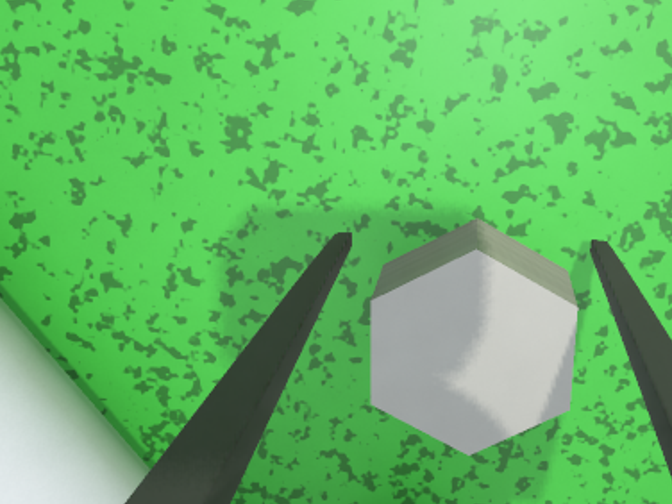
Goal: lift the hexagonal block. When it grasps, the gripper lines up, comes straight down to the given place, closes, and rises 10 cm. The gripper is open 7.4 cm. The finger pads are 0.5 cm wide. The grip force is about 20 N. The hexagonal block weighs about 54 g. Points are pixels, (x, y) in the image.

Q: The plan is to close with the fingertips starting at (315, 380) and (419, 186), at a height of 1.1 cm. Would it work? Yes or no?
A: No
